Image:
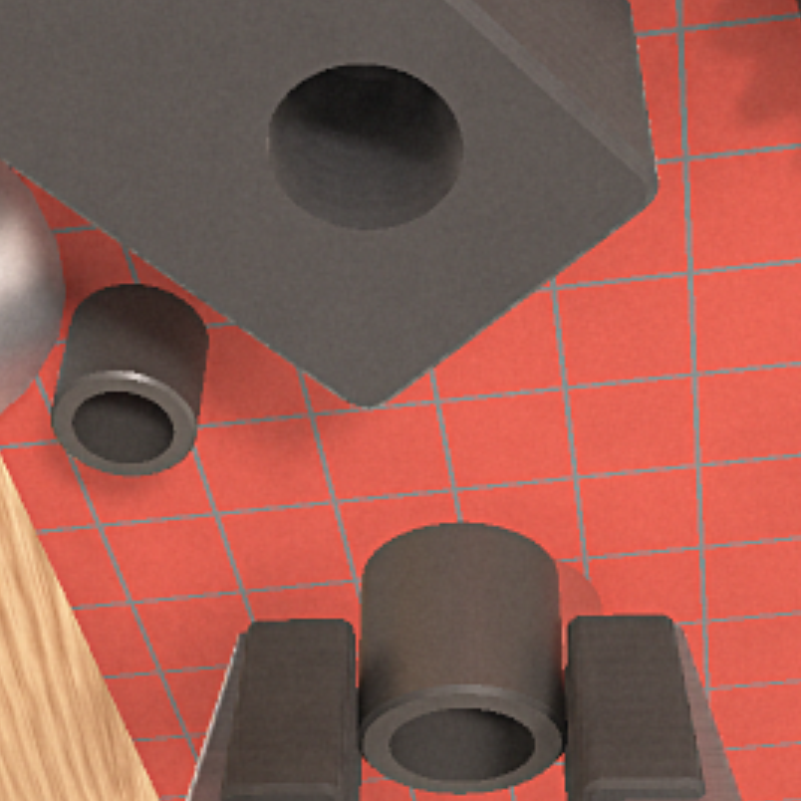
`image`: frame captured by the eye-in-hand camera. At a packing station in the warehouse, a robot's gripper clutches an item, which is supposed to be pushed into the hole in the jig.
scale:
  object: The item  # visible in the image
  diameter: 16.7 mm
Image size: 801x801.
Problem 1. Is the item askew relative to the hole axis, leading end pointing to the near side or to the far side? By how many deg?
6° to the near side
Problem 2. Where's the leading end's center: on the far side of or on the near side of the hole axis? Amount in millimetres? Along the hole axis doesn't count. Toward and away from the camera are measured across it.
22 mm to the far side
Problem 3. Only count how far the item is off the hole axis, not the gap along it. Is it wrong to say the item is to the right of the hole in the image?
No
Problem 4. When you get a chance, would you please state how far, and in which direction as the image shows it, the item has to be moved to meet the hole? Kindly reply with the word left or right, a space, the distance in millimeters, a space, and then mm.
left 9 mm
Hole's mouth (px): x=365, y=150
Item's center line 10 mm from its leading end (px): x=461, y=682
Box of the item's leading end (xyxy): [362, 522, 558, 636]
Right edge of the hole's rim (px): x=463, y=151
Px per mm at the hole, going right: 11.3
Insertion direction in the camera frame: [-0.02, -0.72, 0.69]
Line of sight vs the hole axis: 35°
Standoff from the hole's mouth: 32 mm
